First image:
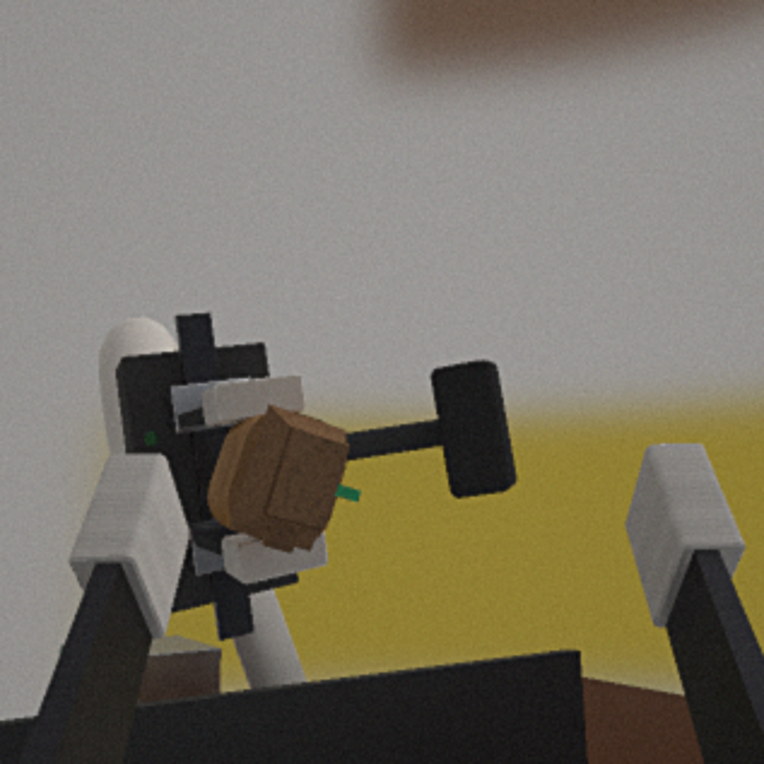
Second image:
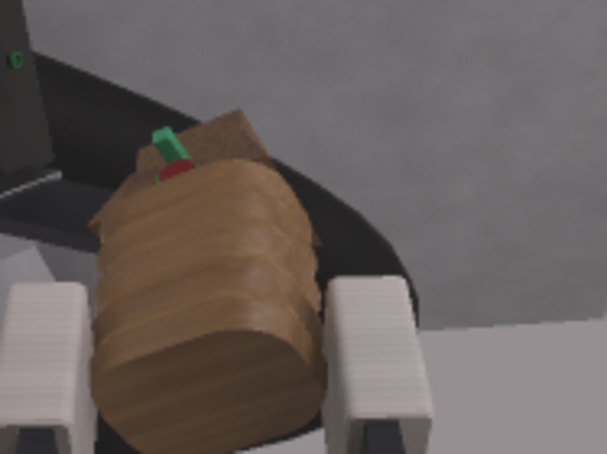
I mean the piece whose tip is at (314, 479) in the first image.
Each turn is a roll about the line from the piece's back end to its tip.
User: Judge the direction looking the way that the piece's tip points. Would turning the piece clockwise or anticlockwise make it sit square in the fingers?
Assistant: clockwise
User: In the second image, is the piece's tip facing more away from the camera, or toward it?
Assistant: away
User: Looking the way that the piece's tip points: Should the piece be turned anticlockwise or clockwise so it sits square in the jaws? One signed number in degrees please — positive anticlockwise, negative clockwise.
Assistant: -26
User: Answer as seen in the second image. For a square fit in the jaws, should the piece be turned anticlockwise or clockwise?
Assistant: clockwise
